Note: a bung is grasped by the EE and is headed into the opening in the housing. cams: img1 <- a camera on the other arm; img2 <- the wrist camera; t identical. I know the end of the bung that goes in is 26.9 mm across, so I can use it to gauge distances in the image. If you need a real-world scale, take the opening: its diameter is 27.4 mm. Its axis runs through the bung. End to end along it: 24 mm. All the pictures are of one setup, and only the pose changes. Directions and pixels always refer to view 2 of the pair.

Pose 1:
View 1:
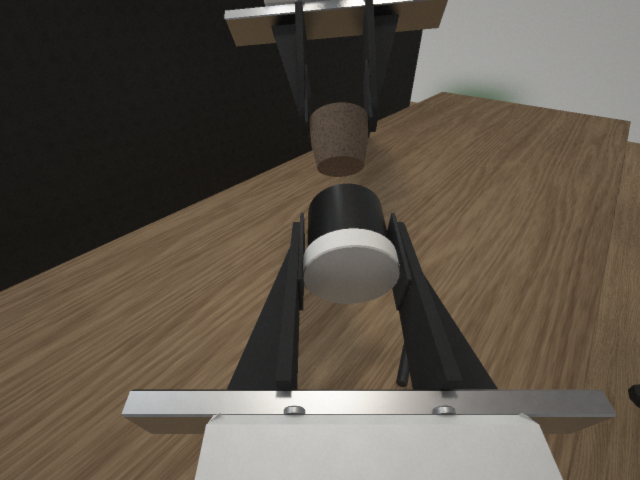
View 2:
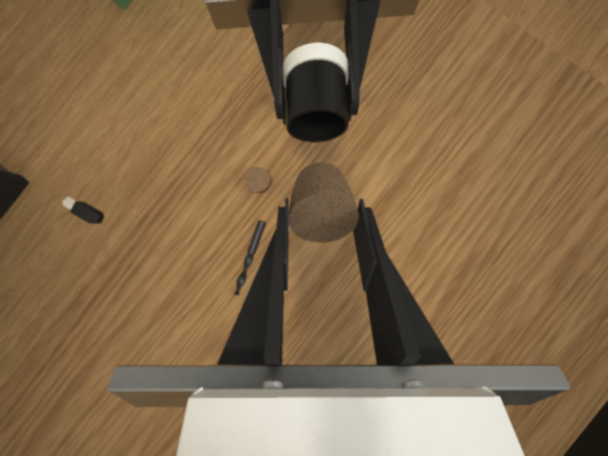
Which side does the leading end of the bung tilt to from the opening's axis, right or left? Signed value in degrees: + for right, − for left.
-2
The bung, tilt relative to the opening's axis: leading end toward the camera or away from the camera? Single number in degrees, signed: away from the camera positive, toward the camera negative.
31
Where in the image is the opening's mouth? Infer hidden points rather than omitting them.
(317, 127)
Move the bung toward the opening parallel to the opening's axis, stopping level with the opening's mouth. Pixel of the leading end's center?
(317, 124)
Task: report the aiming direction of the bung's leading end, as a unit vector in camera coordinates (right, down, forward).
[-0.01, -0.74, 0.67]
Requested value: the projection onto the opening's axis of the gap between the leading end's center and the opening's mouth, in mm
29.4 mm

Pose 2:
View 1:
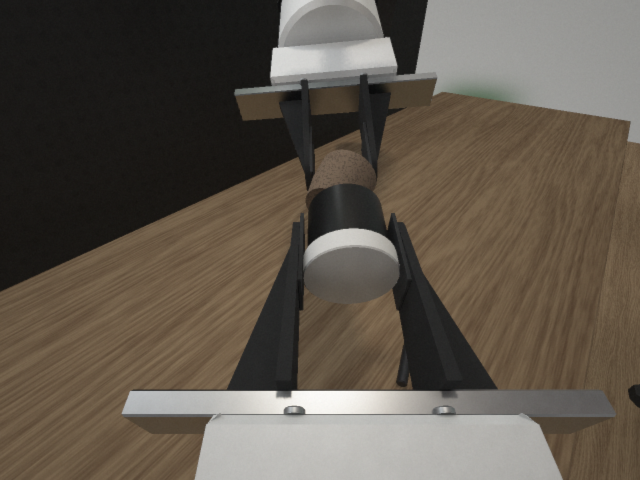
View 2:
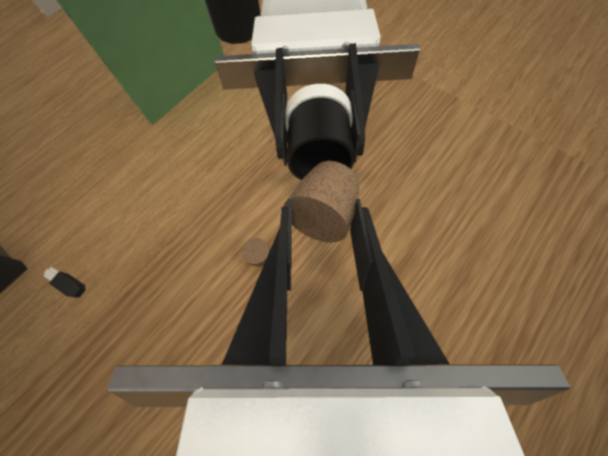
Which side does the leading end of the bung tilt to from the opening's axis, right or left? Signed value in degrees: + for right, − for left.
24
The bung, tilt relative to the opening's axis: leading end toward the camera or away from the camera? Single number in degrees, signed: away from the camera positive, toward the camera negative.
6
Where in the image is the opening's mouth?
(320, 162)
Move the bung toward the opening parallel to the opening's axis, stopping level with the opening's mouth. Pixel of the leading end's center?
(334, 167)
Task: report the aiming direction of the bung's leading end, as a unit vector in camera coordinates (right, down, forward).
[0.42, -0.77, 0.49]
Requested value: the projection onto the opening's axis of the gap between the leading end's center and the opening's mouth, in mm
7.4 mm
